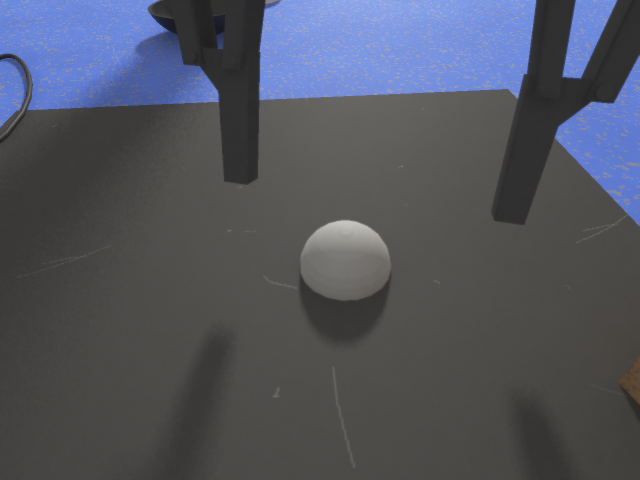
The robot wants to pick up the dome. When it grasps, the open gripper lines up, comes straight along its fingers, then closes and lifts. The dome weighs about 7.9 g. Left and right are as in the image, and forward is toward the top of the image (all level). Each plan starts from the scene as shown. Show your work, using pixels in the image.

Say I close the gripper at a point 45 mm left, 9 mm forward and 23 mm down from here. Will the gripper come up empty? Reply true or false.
Open fingertips: [159, 213] and [359, 246]
Their height above the table: 9 mm
Way in: a finger hits the dome at [361, 229].
Answer: true

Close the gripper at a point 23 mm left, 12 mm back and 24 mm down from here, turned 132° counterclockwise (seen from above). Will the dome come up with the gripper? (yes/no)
Open fingertips: [260, 205] and [365, 356]
Their height above the table: 7 mm
Way in: clear.
The fingers overlap it by 3 mm from their tips.
They meet a corner or a slope.
That's too steep for friction to hold.
Answer: no
